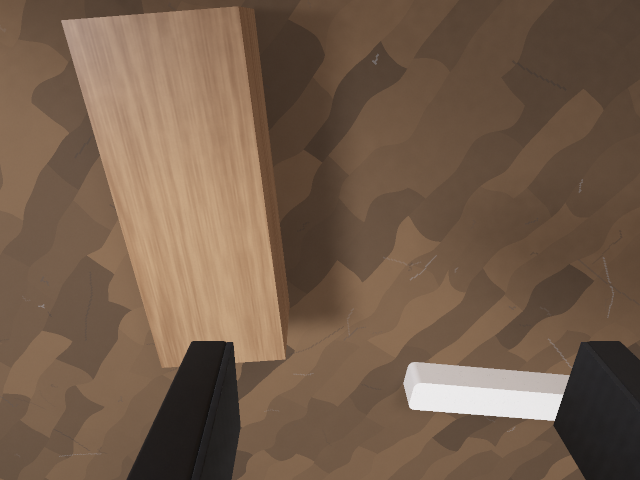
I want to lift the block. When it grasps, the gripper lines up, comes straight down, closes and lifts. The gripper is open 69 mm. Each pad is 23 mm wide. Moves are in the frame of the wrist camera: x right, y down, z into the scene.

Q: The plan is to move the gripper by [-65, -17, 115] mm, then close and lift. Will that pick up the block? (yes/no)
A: yes

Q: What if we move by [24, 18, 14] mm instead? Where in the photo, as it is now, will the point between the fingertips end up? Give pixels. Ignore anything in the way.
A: [494, 442]

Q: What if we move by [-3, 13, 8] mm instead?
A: [381, 429]

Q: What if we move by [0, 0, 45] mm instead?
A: [376, 338]

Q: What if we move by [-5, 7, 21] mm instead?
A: [368, 385]
